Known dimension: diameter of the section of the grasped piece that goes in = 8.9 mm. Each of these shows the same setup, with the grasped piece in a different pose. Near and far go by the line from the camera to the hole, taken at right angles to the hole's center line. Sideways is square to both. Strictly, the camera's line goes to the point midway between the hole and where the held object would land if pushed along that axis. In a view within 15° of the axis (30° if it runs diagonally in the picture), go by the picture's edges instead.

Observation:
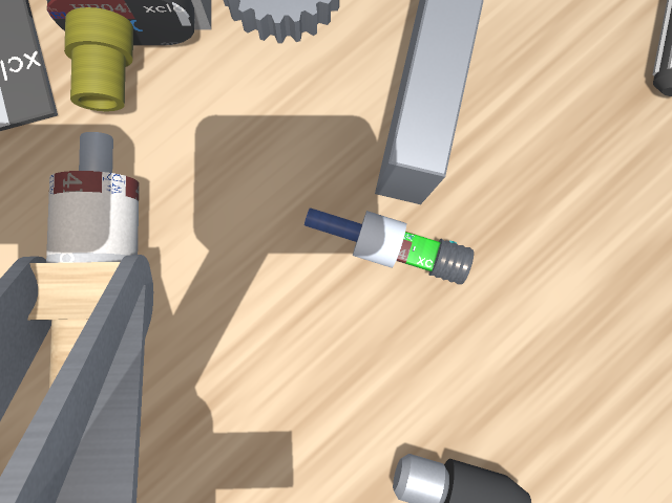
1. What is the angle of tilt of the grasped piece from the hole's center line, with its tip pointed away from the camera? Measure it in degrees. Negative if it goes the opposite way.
0.0
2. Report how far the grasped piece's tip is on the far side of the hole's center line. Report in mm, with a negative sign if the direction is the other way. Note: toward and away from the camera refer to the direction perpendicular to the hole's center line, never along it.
0

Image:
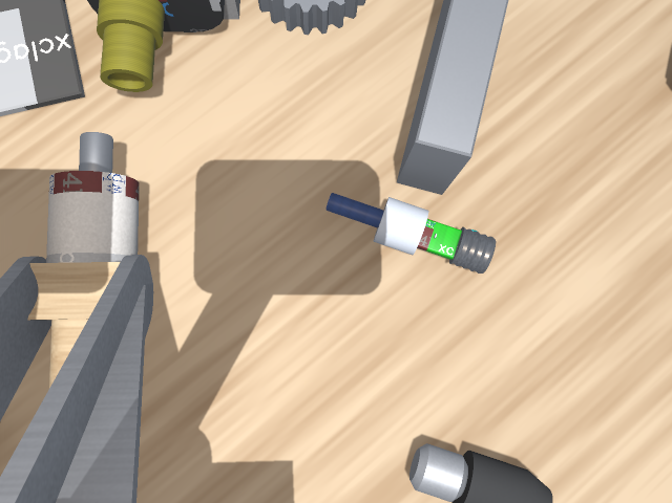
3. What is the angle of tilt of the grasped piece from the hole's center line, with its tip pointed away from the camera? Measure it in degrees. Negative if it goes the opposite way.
-2.4

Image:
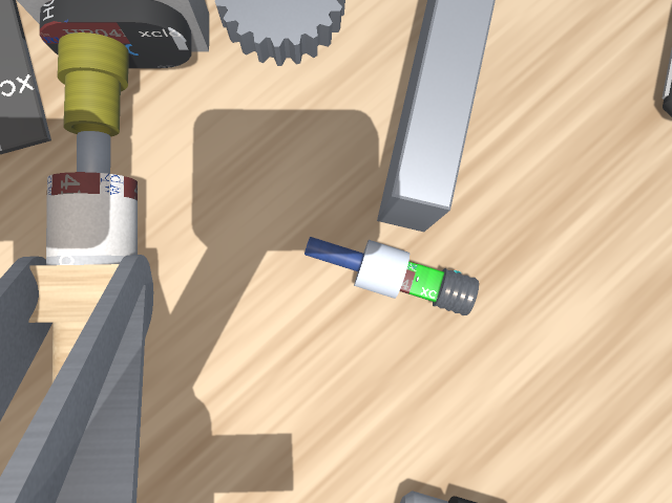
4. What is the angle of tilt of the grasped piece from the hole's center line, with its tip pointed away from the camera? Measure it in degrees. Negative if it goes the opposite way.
-2.5
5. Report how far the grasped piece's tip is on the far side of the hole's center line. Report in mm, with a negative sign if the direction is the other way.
+2

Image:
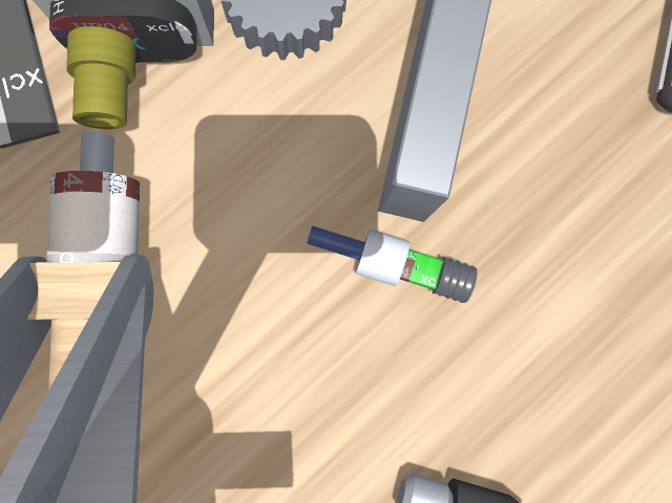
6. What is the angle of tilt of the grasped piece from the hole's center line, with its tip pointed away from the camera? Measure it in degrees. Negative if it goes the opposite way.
-0.2

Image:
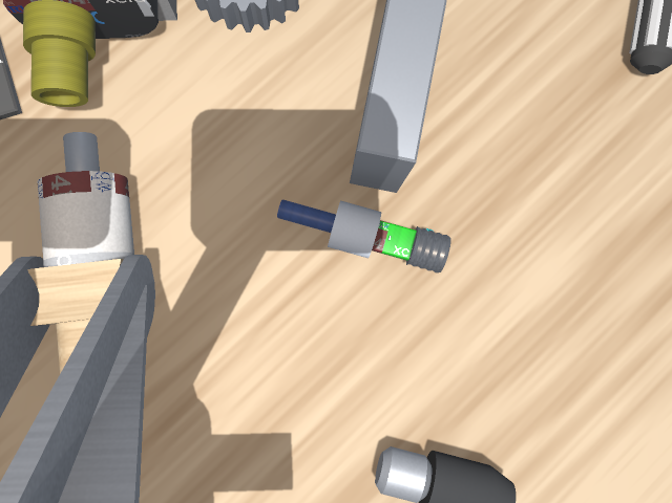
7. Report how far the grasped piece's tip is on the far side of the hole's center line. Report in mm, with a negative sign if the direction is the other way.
+1

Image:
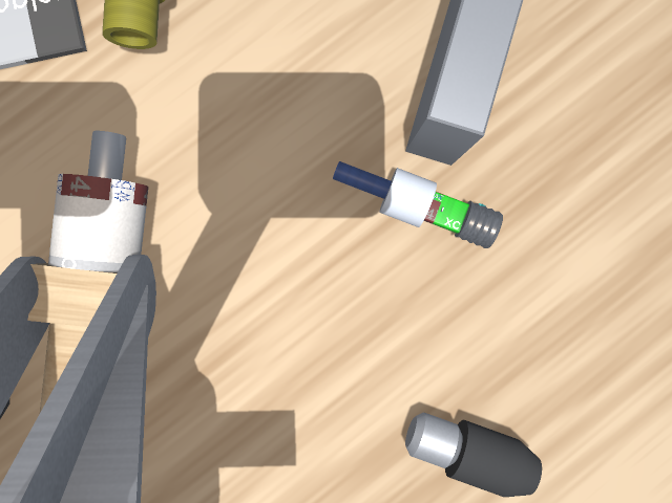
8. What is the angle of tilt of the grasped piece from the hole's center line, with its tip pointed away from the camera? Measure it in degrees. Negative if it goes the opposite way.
-4.9

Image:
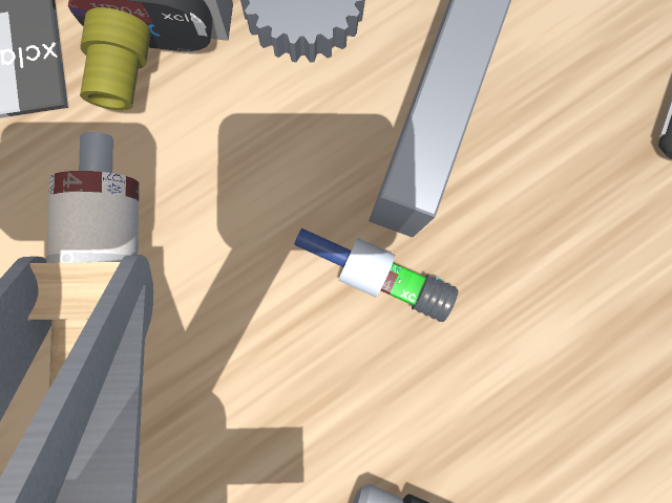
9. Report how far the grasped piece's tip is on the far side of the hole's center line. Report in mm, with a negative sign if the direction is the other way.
-2

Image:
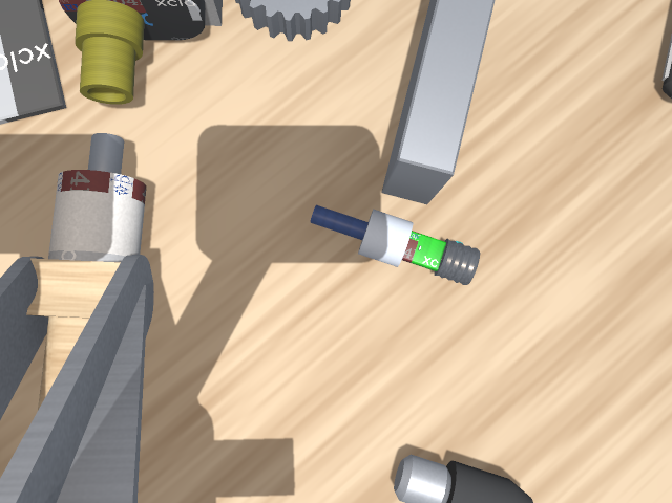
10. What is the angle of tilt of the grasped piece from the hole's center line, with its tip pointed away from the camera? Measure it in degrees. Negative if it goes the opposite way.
+0.5
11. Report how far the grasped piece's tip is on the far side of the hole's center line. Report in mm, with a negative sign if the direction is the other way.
+2
